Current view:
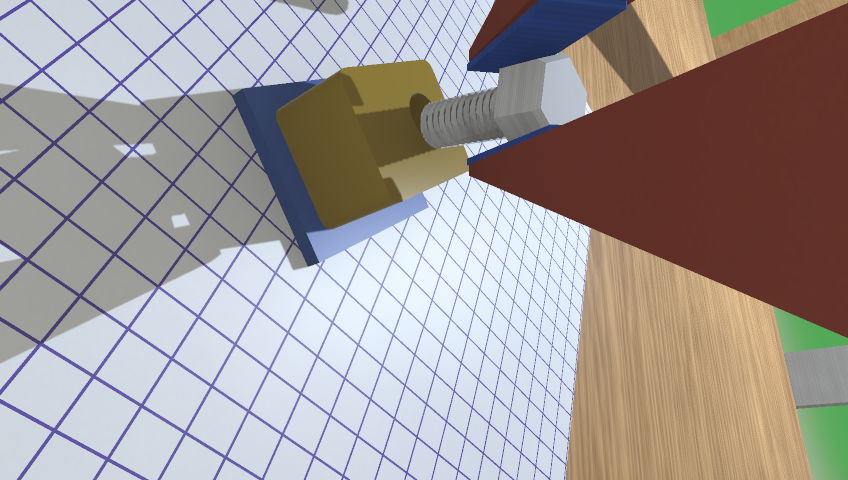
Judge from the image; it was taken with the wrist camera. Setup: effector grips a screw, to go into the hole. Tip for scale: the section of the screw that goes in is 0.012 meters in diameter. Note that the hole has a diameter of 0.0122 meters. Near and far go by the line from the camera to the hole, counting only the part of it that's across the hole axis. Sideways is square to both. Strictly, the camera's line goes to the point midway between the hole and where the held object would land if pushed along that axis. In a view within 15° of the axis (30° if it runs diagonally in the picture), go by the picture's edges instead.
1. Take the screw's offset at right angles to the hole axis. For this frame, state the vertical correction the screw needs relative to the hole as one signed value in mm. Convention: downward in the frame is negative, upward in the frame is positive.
+3.3 mm

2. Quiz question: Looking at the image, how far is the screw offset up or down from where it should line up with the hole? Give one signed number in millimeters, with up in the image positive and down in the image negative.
-3.3 mm

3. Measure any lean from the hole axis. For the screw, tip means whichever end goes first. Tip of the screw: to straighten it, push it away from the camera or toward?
Toward

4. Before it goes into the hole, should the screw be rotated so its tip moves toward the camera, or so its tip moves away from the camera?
It should be rotated so its tip moves toward the camera.

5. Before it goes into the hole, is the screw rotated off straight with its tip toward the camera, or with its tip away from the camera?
It's rotated with its tip away from the camera.

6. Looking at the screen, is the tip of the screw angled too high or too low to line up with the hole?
Too high

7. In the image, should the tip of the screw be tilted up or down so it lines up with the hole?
down

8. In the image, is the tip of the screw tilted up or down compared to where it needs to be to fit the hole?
up
